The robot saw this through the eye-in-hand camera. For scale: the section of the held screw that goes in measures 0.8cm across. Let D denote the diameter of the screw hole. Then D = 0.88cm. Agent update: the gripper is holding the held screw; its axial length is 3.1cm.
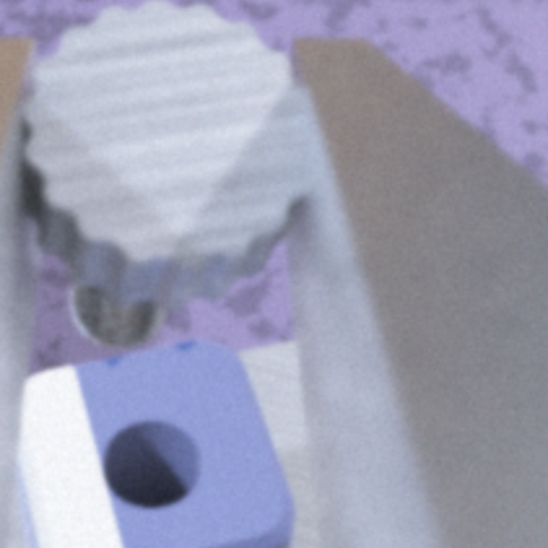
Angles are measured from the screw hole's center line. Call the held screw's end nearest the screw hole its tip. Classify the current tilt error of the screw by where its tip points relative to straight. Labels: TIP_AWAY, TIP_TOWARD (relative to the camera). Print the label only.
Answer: TIP_AWAY
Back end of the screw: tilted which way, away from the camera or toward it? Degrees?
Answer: Toward the camera, 16°
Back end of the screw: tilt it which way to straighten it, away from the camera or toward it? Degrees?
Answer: Away from the camera, 16°
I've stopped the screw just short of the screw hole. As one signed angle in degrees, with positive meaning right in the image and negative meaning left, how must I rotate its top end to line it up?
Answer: -7°
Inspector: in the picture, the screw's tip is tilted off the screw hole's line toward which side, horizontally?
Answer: Left
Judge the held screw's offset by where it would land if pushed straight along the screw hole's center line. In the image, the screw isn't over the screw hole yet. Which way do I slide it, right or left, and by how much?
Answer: Right, 2.5 mm
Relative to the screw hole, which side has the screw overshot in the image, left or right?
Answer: Left
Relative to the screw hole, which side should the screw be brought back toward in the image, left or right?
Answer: Right
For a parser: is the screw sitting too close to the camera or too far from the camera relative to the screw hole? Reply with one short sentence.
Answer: It is too far from the camera.
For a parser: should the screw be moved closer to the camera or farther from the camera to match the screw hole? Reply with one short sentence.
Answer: It should be moved closer to the camera.
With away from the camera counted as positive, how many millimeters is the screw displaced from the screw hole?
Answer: 2.6 mm
